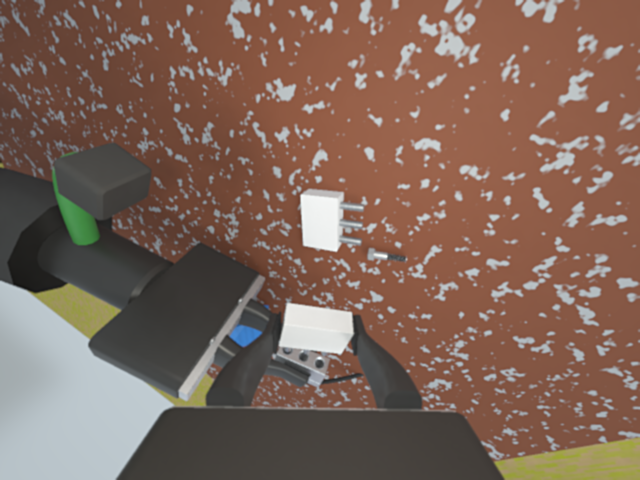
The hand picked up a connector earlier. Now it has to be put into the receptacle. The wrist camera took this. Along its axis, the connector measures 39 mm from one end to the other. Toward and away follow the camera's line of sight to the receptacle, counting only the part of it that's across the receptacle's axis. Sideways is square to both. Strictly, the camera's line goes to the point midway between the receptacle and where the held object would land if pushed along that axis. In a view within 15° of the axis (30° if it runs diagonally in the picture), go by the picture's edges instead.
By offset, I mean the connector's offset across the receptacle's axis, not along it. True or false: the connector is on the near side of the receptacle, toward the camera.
True

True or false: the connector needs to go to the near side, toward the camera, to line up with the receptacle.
False

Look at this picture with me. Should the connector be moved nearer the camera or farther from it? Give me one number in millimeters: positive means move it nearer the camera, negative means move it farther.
-3 mm

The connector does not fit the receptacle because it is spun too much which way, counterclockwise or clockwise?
counterclockwise
